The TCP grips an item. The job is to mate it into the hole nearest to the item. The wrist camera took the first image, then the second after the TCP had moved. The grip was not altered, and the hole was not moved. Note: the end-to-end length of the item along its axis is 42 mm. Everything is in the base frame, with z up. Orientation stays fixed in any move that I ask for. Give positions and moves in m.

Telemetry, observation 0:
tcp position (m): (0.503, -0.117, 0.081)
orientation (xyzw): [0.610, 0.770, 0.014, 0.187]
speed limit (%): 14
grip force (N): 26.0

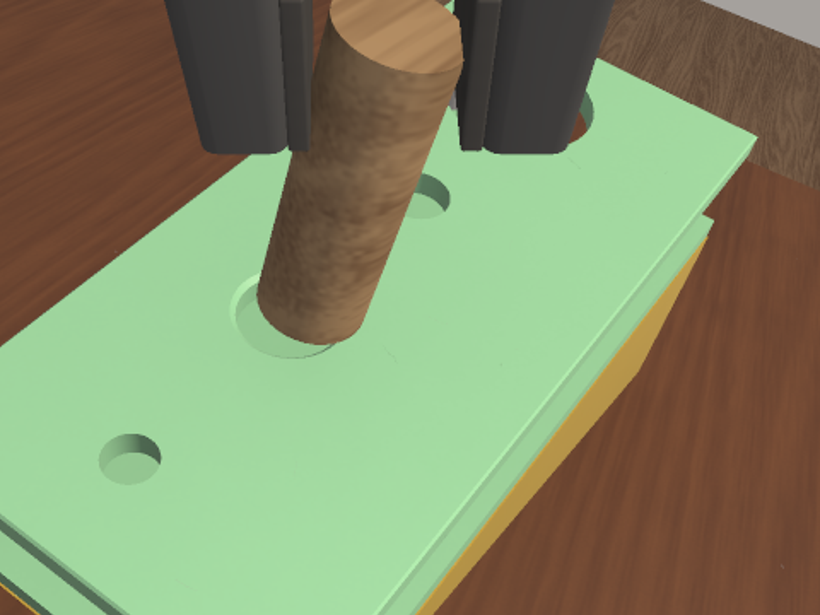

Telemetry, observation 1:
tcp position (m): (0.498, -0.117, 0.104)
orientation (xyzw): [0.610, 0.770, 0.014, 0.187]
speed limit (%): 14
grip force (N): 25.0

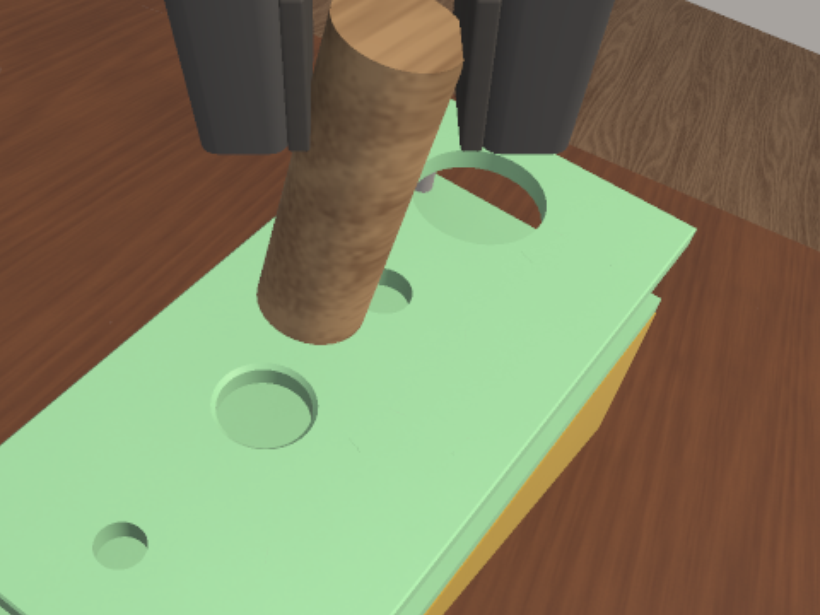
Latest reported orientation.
[0.610, 0.770, 0.014, 0.187]
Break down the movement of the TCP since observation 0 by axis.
(-0.005, 0.000, 0.023)
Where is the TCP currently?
(0.498, -0.117, 0.104)
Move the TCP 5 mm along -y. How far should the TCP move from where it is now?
(0.000, -0.005, 0.000)
